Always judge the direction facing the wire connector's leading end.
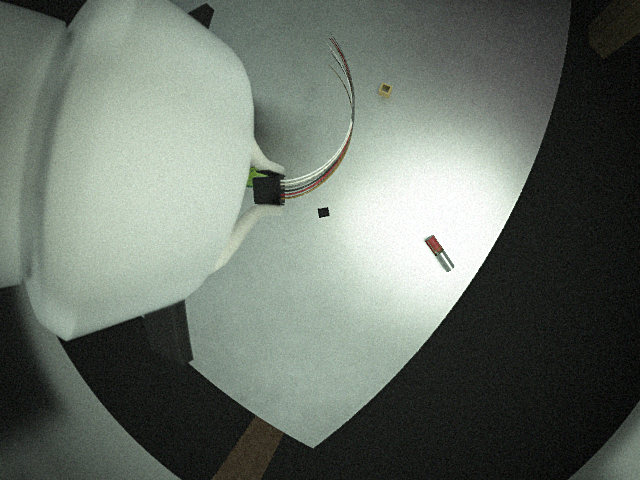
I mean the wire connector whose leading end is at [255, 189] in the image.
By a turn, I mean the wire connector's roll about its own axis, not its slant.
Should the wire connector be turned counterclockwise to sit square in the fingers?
yes
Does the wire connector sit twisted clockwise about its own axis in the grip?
yes
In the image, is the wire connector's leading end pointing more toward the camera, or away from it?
away
